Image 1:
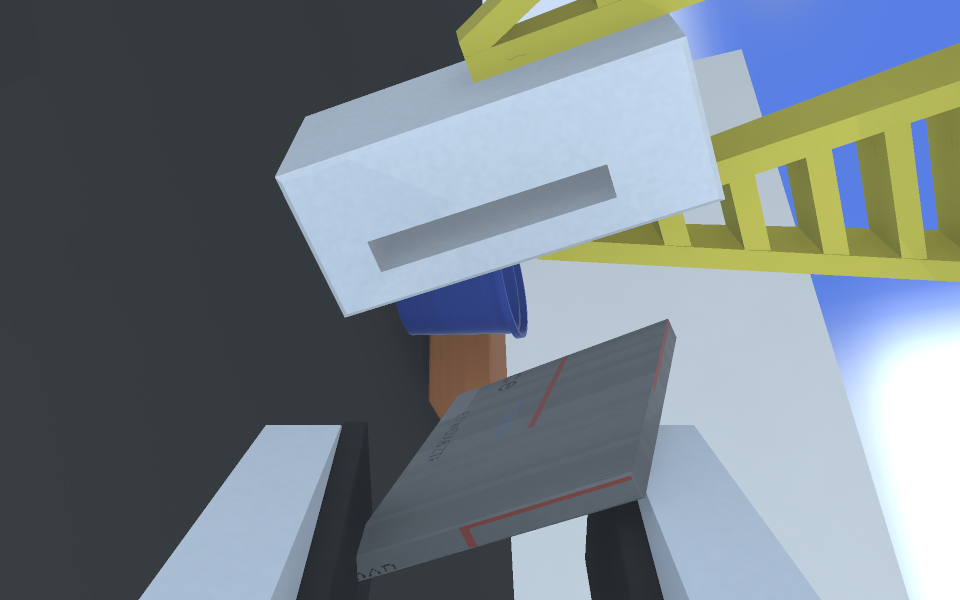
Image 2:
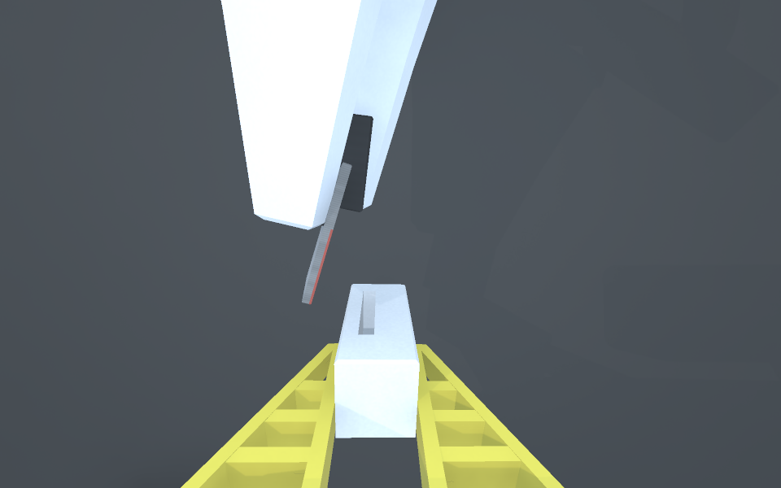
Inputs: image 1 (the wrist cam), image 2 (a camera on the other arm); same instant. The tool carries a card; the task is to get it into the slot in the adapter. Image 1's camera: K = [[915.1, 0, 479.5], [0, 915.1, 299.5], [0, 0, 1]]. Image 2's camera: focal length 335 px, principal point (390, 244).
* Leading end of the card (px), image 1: (563, 366)
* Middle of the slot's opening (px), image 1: (490, 219)
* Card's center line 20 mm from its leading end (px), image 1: (519, 455)
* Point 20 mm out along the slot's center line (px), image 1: (492, 321)
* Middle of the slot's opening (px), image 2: (368, 309)
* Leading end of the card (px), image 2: (308, 289)
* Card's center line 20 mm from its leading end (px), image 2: (330, 214)
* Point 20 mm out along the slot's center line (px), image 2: (368, 238)
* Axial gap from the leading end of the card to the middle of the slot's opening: 6.7 mm
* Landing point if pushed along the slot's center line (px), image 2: (309, 313)
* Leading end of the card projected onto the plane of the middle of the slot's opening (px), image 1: (558, 332)
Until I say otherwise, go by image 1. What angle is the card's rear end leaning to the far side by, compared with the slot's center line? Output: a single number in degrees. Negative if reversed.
-13
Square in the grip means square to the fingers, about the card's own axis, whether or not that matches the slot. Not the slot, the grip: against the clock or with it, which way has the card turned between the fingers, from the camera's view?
against
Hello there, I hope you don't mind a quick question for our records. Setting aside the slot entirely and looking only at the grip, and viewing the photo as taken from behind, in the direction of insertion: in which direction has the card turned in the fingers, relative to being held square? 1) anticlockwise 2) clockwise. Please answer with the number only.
1
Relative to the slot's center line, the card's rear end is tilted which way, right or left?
Left
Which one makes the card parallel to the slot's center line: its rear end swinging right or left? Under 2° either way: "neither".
Right
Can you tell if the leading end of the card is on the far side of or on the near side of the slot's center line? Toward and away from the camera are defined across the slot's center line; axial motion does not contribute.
Far side
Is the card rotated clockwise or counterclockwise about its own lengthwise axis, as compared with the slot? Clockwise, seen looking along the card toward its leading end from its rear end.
Counterclockwise
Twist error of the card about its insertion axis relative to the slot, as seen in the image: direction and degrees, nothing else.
counterclockwise 9°
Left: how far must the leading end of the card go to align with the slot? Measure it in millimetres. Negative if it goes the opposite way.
+6.1
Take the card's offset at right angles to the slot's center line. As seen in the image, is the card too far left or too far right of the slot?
Too far right
